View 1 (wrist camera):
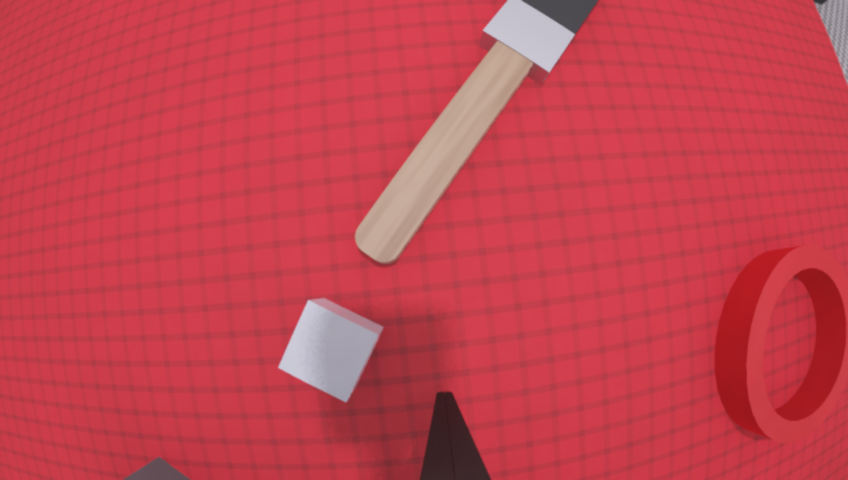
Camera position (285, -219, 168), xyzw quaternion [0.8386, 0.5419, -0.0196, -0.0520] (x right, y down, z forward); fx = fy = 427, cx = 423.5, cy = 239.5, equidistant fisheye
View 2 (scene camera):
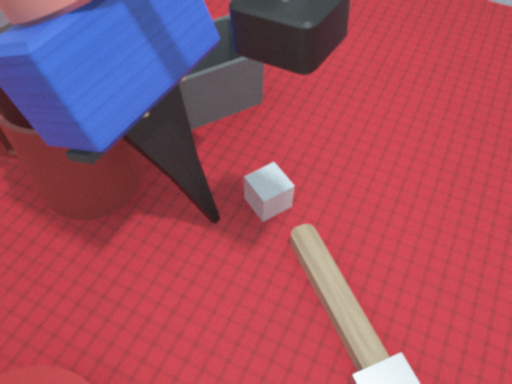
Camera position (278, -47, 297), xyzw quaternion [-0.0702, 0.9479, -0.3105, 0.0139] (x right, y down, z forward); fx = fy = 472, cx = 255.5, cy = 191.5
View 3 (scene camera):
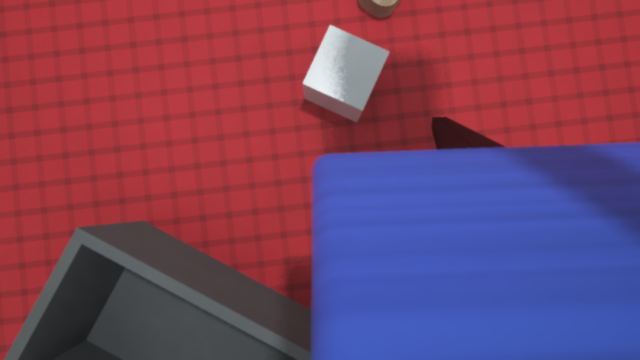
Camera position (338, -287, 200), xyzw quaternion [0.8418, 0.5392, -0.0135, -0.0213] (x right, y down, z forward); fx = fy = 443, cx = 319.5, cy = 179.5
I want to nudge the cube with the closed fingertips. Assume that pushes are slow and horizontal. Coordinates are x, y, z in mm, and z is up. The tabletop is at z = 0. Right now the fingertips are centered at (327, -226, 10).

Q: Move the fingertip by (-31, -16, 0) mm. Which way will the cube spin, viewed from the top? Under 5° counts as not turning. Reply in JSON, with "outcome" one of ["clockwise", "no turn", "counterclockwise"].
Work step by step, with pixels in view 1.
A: The push goes from (444, 395) to (369, 338).
In view 1, it goes mostly left.
The center of mass is at (334, 346).
The push's line passes above the center of mass.
Pushing left, above the center of mass, turns it counterclockwise.
Answer: {"outcome": "counterclockwise"}

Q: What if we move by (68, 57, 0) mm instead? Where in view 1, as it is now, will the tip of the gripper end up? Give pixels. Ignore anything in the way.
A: (628, 466)

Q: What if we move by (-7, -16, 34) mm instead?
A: (393, 424)
